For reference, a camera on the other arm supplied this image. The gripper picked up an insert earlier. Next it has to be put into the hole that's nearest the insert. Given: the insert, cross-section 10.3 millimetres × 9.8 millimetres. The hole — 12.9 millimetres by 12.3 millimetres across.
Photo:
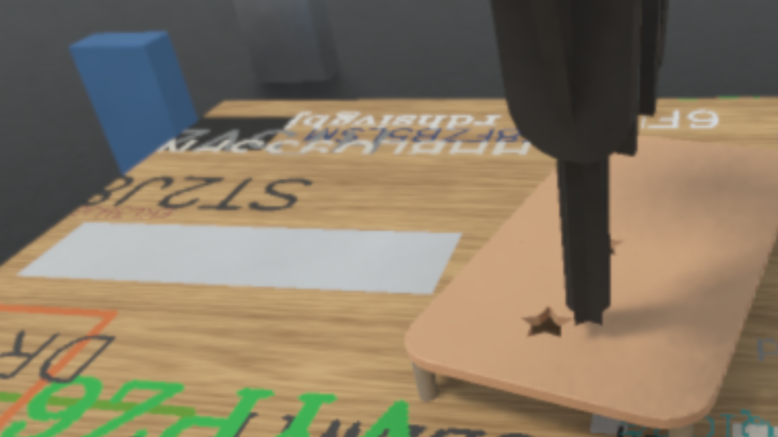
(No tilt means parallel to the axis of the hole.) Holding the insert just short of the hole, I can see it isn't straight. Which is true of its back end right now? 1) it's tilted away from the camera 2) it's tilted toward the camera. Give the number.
2
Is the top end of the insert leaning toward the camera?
Yes
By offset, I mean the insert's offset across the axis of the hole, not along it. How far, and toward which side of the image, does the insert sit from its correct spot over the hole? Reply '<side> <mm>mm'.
right 10.0mm
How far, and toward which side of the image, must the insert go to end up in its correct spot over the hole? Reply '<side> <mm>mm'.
left 10.0mm
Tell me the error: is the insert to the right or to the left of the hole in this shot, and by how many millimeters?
To the right, 10.0 millimeters
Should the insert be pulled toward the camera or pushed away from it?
pushed
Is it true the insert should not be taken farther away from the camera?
No
